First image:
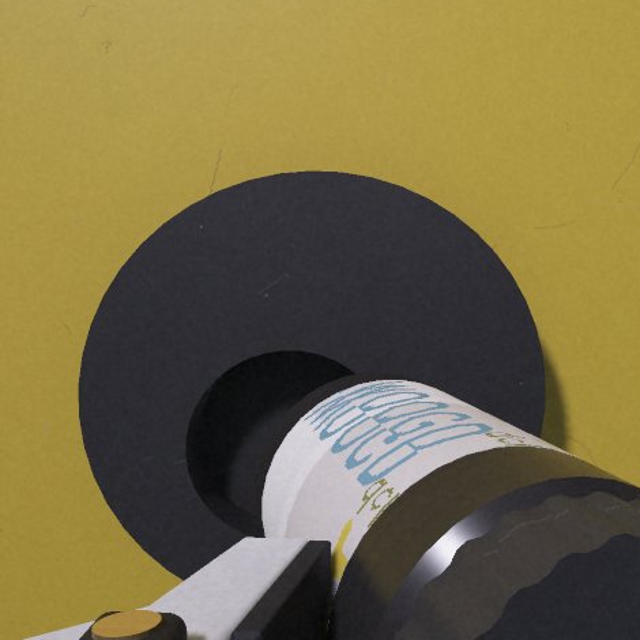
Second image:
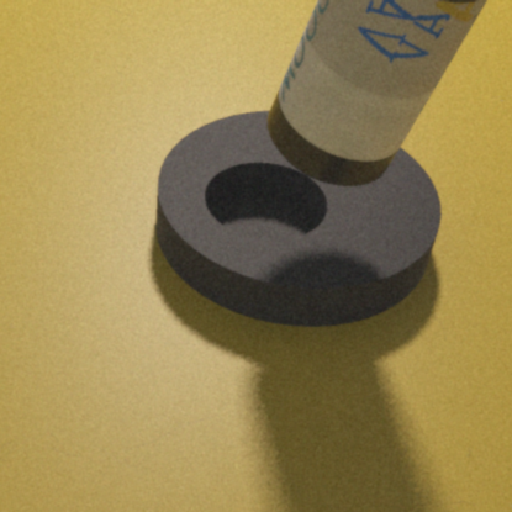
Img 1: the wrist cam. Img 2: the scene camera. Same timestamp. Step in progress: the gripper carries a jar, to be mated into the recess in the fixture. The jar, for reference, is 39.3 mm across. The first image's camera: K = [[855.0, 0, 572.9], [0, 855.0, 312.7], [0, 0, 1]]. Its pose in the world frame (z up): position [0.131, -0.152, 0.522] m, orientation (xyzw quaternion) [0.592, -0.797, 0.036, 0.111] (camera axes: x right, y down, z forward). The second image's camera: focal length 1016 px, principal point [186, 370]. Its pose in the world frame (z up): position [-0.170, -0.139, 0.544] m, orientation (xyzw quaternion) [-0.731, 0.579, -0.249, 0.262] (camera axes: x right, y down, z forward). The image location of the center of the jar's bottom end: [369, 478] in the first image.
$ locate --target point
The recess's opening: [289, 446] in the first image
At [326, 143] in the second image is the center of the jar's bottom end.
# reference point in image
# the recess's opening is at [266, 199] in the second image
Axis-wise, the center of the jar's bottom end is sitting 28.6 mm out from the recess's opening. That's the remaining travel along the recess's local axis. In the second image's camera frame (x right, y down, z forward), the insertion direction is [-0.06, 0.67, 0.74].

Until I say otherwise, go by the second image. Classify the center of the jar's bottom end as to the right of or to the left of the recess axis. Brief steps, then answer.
Leading end at [326, 143], recess at [266, 199]
Gap along the axis ≈ 28.6 mm
Pushed straight in, it lands at [312, 217]
Its miss has a component of 48.2 px to the right
Scale that way ≈ 3.09 px/mm
Offset = 48.2 / 3.09 = 15.6 mm
=> right
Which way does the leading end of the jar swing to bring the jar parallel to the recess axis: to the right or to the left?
right
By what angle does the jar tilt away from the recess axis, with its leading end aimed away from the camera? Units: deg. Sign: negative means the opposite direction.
4
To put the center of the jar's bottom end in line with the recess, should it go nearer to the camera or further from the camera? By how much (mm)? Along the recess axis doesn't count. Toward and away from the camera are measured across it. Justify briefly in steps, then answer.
The second image: leading end at [326, 143], recess at [266, 199]
The first image: leading end at [369, 478], recess at [289, 446]
Let g be the gap along the axis, d the offset away from the second image's camera, and s the offset to the right in the second image
s ≈ 15.6 mm
In the second image it looks 19.1 mm out along the axis: 0.79 g + 0.61 d - 0.02 s = 19.1
In the first image it looks 0.2 mm out along the axis: 0.24 g - 0.71 d - 0.66 s = 0.2
Solving: g = 28.5 mm, d = -5.1 mm
=> further, 5.1 mm
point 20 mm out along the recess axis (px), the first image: [278, 471]
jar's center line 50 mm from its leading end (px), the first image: [460, 573]
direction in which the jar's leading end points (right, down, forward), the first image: [-0.45, -0.07, 0.89]
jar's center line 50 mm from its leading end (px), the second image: [398, 3]
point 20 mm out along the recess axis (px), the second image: [273, 148]
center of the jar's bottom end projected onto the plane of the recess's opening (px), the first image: [370, 443]
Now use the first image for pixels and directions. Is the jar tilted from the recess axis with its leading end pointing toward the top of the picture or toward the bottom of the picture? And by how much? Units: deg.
0 degrees
